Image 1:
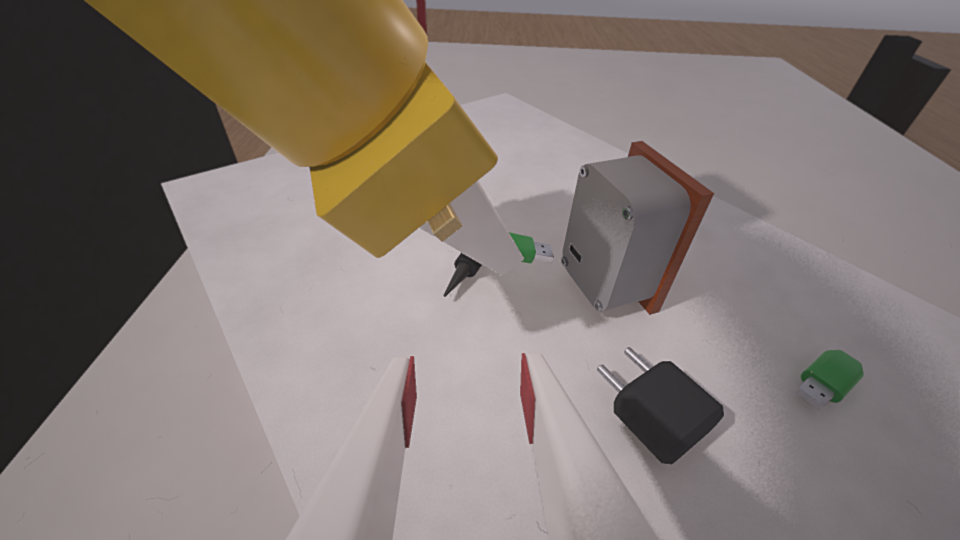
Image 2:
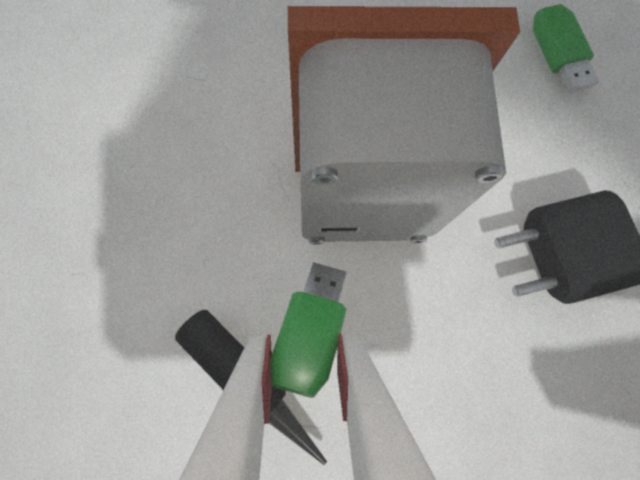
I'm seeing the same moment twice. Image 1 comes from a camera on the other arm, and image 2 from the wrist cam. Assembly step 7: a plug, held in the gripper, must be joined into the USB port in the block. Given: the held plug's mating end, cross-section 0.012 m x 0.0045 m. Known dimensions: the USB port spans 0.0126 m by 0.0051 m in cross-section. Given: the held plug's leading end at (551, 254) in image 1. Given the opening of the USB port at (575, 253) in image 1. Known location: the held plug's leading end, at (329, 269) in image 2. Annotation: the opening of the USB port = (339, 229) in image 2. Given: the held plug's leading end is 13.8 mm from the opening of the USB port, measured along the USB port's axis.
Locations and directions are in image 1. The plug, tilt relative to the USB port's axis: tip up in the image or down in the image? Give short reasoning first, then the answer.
Tip at (551, 254)
20 mm back along its center line: (518, 247)
If it were straight, that would be at (519, 261)
The difference has a component of 13.6 px up in the image
At about 1.77 px/mm, that's 13.6 / 1.77 = 7.7 mm
Its rear end leans asin(7.7 / 20) = 23° that way, so its tip points down in the image
So: Down
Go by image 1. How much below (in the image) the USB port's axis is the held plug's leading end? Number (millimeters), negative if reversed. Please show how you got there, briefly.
Tip at (551, 254), USB port at (575, 253)
Gap along the axis ≈ 13.8 mm
Pushed straight in, it lands at (572, 249)
Its miss has a component of 4.8 px up in the image
Scale that way ≈ 1.71 px/mm
Offset = 4.8 / 1.71 = 2.8 mm
So: -2.8
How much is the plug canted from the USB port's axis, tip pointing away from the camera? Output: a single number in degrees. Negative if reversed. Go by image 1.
-2
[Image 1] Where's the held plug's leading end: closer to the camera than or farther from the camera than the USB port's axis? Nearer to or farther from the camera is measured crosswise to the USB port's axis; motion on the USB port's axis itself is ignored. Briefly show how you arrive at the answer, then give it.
Image 1: tip at (551, 254), USB port at (575, 253)
Image 2: tip at (329, 269), USB port at (339, 229)
Let g be the gap along the axis, d the offset away from image 1's camera, and s the offset downward in image 1
s ≈ -2.8 mm
In image 1 it looks 13.4 mm out along the axis: 0.88 g + 0.48 d = 13.4
In image 2 it looks -3.8 mm across the axis (right is positive): -0.76 d + 0.65 s = -3.8
Solving: g = 13.8 mm, d = 2.6 mm
So: Farther
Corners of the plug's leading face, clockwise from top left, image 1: (550, 244), (554, 257), (551, 263), (548, 250)
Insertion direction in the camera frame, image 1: [0.94, -0.21, 0.28]
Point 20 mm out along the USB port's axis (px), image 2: (341, 287)
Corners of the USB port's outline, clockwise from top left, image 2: (321, 227), (358, 227), (356, 231), (320, 231)
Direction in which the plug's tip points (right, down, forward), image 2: [0.27, -0.84, 0.46]
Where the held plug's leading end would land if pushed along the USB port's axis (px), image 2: (328, 229)
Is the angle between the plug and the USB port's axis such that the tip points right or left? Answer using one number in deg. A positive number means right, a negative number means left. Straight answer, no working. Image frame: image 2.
16
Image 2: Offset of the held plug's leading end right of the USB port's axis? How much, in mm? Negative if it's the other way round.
-3.8
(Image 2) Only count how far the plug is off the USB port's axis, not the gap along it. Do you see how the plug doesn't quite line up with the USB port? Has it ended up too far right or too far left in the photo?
It's ended up too far left.
